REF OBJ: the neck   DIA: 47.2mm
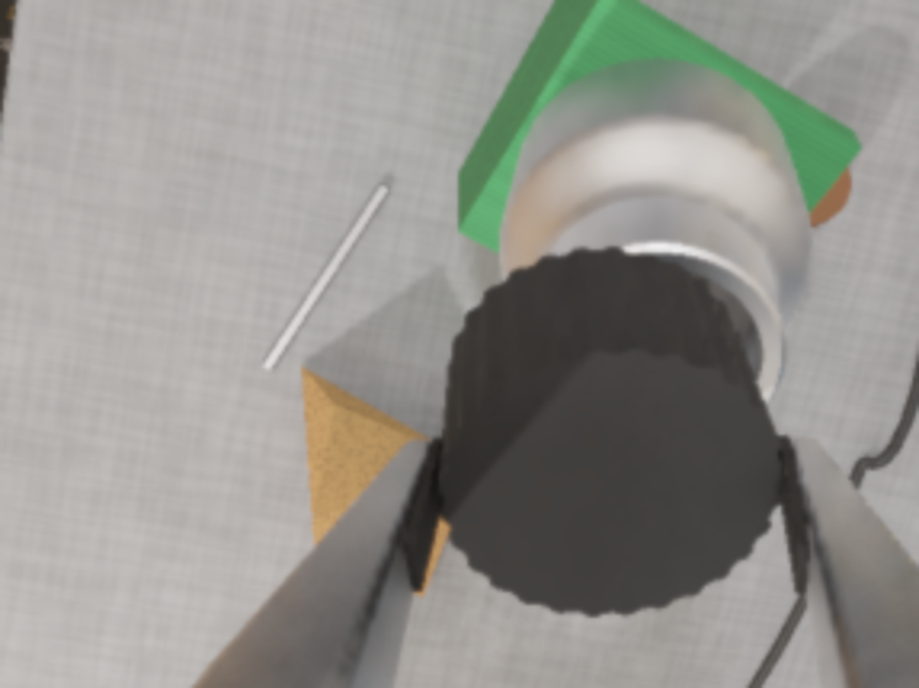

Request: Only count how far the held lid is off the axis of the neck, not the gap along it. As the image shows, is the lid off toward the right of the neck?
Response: No

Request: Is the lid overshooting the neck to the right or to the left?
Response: left

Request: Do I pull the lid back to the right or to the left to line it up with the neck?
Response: right

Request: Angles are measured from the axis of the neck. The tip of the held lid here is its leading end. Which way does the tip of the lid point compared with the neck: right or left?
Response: Left

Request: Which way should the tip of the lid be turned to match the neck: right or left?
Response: Right
